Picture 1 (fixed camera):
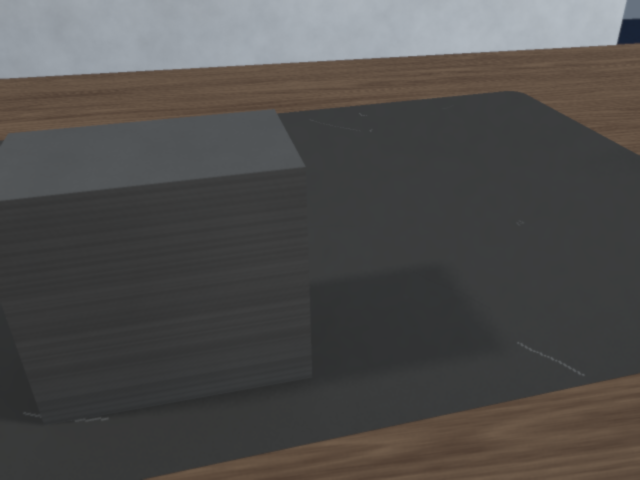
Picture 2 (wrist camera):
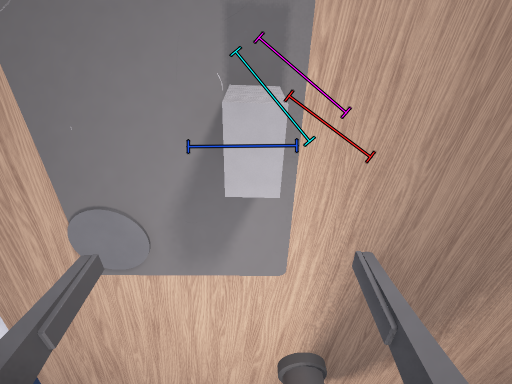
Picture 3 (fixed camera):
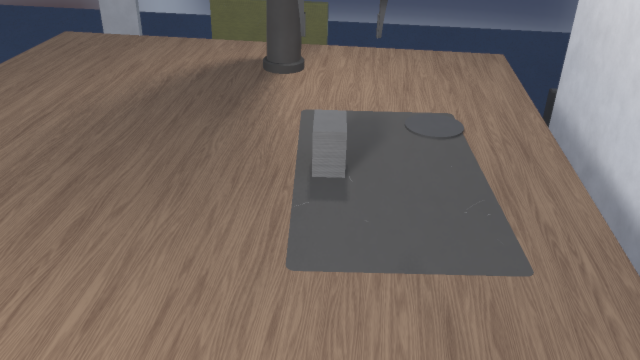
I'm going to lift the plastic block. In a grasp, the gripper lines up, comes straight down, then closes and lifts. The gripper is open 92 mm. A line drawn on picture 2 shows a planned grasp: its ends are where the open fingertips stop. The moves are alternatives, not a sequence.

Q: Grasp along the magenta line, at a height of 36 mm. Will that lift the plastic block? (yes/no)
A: no

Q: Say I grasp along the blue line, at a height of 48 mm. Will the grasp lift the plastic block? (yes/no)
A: yes
